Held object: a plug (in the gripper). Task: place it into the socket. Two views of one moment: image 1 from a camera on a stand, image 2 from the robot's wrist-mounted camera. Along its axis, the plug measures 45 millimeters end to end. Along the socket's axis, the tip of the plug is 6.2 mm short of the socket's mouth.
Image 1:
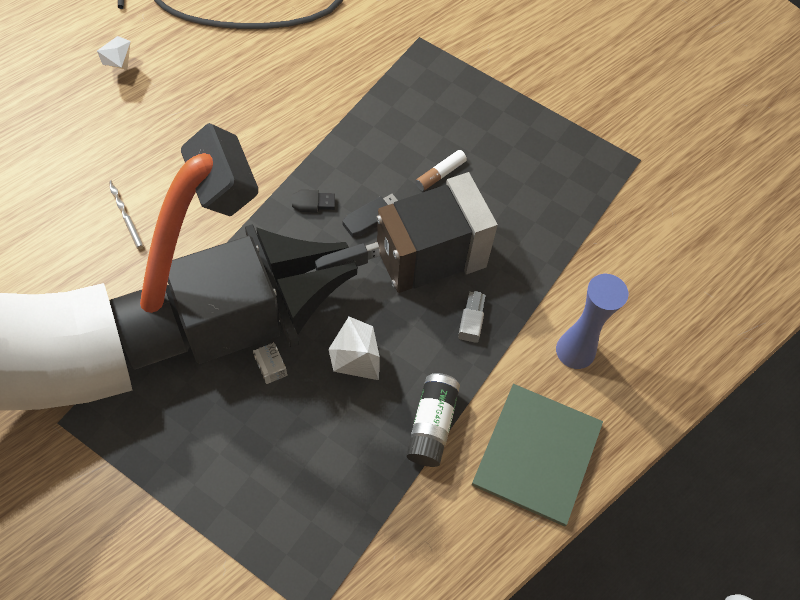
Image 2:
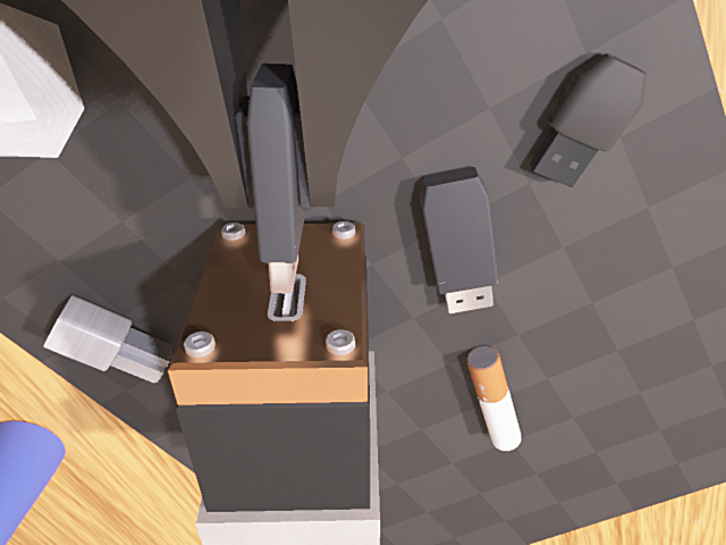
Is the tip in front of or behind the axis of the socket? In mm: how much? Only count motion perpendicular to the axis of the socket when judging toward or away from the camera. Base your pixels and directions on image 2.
0.0 mm
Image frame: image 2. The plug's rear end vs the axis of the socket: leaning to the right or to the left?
Right
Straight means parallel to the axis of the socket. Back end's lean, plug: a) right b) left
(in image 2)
a
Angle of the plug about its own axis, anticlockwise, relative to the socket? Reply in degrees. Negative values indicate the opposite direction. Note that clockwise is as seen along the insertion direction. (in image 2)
-1
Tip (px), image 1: [378, 249]
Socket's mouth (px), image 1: [386, 246]
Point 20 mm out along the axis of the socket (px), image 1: [359, 255]
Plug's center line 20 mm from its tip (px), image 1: [351, 257]
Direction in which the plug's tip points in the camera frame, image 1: [0.93, -0.31, 0.17]
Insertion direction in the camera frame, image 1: [0.92, -0.33, 0.21]
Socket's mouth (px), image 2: [287, 296]
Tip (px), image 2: [285, 274]
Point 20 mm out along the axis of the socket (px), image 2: [279, 222]
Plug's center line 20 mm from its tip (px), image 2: [280, 195]
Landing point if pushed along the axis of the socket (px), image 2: [287, 296]
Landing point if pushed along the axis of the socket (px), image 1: [386, 246]
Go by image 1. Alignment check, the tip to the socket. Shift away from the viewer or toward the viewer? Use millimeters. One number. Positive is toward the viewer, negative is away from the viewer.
0.0
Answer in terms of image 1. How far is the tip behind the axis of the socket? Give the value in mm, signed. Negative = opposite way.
0.0
